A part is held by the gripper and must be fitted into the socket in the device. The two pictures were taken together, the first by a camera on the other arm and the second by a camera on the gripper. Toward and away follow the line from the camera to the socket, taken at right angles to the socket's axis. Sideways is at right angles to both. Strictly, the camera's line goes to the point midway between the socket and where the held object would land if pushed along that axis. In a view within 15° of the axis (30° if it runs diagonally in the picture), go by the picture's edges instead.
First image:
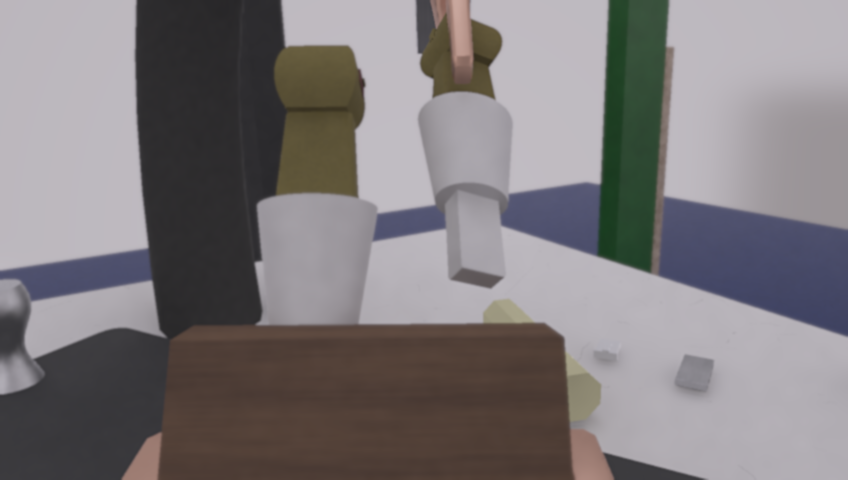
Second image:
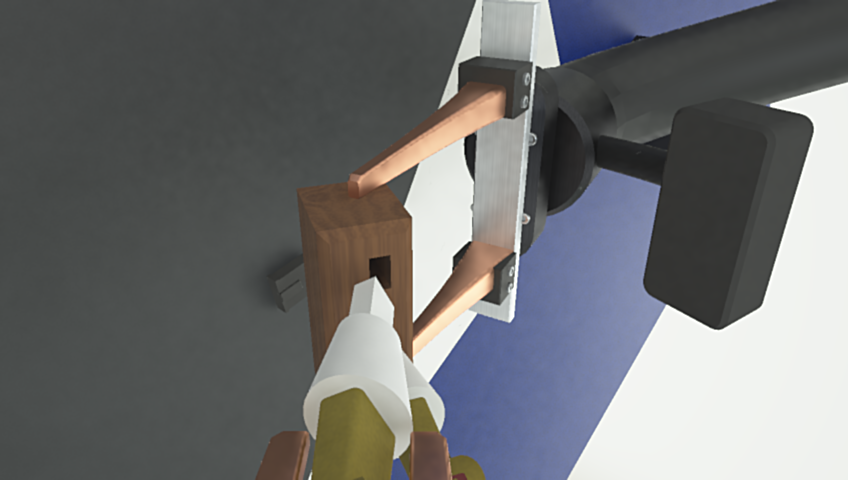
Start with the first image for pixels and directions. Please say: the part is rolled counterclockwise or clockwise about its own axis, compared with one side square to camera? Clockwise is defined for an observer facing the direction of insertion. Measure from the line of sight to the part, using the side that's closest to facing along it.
Counterclockwise
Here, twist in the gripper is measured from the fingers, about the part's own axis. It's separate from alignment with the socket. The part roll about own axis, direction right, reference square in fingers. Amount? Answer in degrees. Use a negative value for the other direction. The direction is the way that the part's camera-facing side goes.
26
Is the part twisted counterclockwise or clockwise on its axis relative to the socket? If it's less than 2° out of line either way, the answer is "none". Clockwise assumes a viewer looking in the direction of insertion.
Counterclockwise
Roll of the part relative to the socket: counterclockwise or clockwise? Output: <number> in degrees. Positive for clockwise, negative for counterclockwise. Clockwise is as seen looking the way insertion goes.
-26
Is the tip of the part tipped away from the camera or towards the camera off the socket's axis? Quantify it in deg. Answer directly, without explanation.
Towards, 20°
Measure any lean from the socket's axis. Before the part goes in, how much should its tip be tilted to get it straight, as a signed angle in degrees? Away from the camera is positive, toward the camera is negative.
+20°
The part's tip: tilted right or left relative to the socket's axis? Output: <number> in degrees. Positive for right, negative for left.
2
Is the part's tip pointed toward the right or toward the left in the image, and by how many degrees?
Toward the right, 2°
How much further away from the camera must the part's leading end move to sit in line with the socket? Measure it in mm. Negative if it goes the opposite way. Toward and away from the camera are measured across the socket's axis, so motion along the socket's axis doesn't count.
-3.8
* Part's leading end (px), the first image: (477, 278)
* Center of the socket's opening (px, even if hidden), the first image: (479, 326)
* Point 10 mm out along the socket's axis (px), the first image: (477, 267)
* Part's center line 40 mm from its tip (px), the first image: (464, 114)
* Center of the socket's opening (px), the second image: (380, 273)
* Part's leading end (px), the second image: (374, 295)
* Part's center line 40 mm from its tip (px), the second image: (357, 434)
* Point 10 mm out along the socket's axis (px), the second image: (393, 295)
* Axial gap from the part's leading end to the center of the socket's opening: 8.8 mm
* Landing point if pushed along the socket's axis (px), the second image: (364, 275)
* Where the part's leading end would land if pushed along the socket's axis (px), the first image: (478, 328)
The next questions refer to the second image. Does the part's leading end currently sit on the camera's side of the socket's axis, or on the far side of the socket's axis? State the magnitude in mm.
Camera's side, 1.6 mm
